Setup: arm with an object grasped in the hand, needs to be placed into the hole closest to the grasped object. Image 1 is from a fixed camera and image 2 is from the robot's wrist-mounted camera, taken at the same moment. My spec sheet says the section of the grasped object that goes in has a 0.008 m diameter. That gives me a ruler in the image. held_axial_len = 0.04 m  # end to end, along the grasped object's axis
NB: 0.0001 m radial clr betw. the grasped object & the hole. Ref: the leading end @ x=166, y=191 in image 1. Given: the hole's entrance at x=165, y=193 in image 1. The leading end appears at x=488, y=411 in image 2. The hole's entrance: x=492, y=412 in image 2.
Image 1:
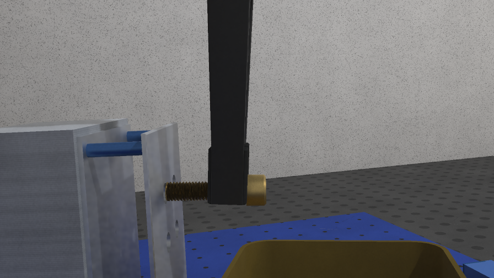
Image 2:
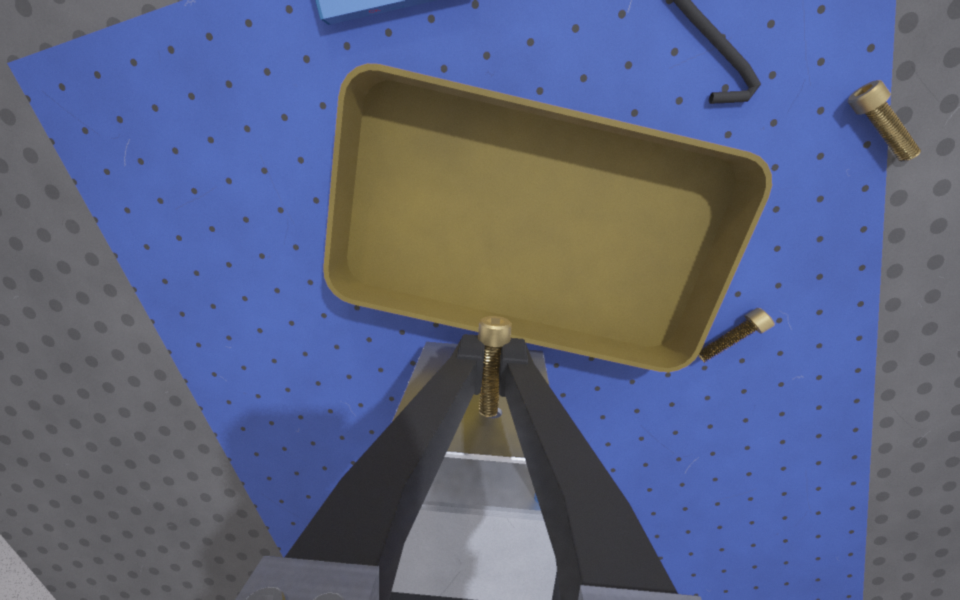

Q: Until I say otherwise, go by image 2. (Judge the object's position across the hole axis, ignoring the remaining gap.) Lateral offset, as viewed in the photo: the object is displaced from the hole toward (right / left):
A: Left

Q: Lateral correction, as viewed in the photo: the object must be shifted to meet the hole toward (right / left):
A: Right

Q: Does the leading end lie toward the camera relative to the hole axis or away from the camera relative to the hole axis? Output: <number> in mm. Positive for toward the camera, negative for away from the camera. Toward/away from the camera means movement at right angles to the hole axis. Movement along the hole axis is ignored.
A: 0

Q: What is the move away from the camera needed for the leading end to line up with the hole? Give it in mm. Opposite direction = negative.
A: 0

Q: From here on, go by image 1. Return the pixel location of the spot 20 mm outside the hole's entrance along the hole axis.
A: x=215, y=191

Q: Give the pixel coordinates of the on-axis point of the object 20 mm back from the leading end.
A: x=216, y=190

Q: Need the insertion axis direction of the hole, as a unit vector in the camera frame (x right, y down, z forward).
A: [-1.00, 0.04, 0.03]

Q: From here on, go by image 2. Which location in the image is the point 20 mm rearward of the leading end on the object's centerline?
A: x=491, y=368

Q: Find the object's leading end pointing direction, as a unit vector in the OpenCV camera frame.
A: [-0.07, 0.95, 0.31]

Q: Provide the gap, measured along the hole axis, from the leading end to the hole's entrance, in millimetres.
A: 0

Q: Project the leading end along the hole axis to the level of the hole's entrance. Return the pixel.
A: x=488, y=412

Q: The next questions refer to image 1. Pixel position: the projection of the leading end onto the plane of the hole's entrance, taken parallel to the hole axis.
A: x=166, y=191
